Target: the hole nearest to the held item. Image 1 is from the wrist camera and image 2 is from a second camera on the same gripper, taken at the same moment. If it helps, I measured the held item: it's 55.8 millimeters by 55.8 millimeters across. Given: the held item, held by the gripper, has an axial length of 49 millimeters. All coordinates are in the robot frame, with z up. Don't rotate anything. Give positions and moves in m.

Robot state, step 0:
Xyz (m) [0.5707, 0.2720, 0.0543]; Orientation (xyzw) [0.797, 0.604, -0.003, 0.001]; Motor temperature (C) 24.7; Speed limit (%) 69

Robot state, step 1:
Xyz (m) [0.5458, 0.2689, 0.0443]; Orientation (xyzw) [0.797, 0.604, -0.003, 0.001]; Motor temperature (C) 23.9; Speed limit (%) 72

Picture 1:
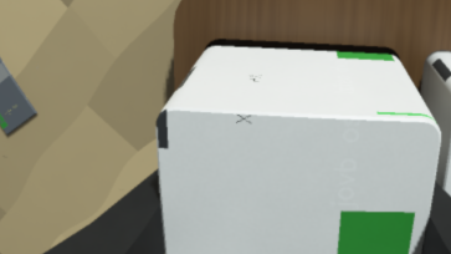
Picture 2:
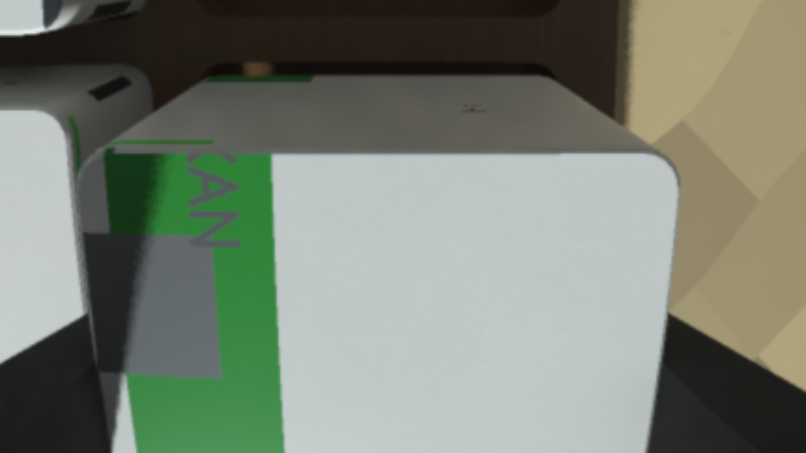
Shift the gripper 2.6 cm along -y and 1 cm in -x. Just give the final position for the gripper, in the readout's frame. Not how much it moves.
[0.5358, 0.2429, 0.0443]
